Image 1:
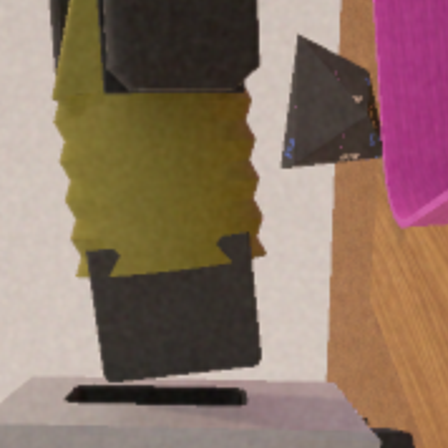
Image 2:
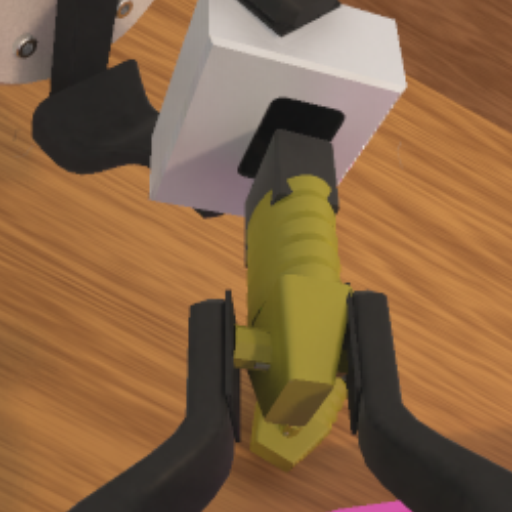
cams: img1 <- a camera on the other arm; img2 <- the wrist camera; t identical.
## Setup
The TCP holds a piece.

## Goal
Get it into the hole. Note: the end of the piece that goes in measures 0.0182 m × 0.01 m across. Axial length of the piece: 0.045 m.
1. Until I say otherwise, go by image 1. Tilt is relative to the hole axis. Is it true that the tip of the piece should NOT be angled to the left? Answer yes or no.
no

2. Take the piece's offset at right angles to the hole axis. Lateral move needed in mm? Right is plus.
-3 mm

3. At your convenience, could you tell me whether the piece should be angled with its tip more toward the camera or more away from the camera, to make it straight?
Toward

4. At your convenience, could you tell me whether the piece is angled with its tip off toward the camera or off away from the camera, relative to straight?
Away

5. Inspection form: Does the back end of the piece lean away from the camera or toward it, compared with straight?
The back end leans 4° toward the camera.
